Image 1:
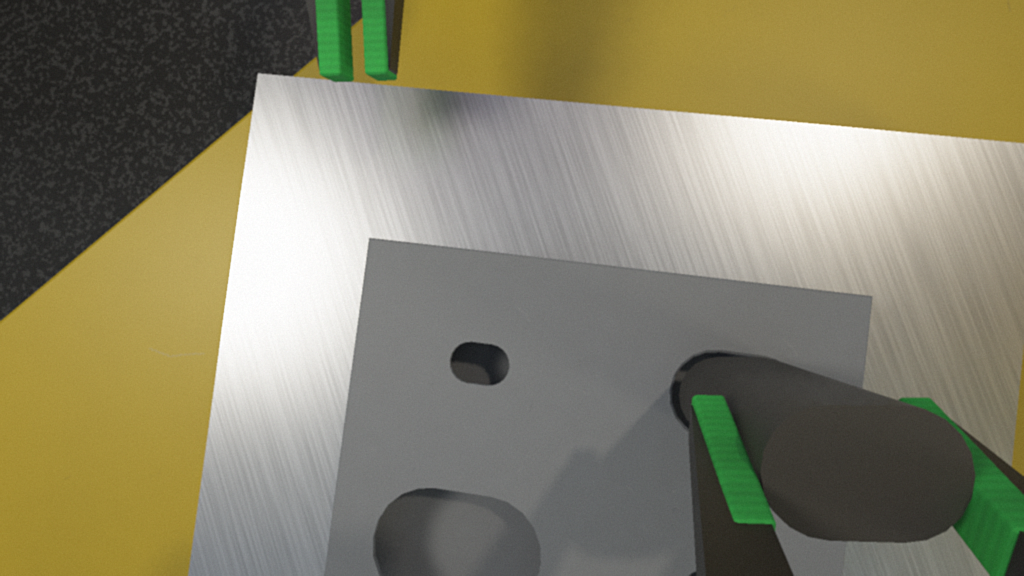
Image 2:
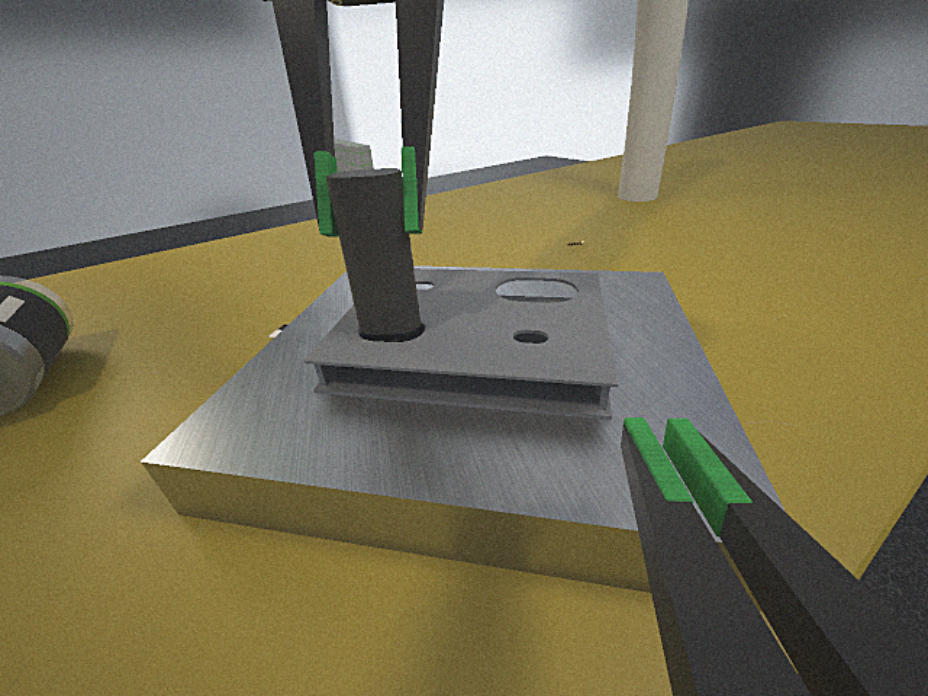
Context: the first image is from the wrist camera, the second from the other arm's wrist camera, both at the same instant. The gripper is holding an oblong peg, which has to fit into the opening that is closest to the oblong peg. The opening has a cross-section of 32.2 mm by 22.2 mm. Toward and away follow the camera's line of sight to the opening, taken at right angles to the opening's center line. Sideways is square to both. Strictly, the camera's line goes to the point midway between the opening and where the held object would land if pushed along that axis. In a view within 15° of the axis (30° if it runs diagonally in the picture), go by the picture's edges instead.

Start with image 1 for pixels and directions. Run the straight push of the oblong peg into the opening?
Not yet. Turn the oblong peg 7.2° clockwise, as seen from its back end. Then slide it straight in.
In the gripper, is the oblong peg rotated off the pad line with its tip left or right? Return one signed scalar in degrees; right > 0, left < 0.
-0.5
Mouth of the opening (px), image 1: (736, 398)
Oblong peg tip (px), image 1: (739, 396)
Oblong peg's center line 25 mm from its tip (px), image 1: (771, 416)
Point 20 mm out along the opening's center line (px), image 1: (758, 409)
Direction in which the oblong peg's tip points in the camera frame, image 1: [0.09, 0.01, 1.00]
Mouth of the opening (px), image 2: (391, 328)
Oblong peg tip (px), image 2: (390, 324)
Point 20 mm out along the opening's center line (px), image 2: (385, 291)
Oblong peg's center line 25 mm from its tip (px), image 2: (381, 275)
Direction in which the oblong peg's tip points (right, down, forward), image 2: [0.06, 0.85, 0.52]
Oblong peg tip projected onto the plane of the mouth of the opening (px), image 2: (391, 329)
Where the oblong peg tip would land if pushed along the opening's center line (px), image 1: (736, 395)
